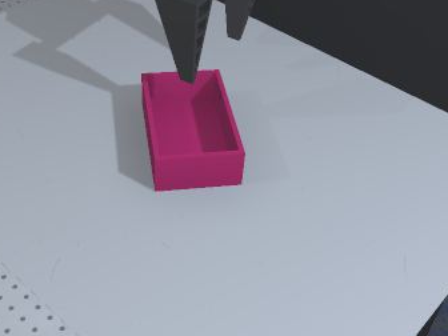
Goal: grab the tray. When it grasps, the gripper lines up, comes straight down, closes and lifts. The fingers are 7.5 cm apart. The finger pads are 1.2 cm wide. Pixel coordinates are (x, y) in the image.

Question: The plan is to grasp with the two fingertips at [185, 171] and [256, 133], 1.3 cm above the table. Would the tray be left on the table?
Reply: Yes
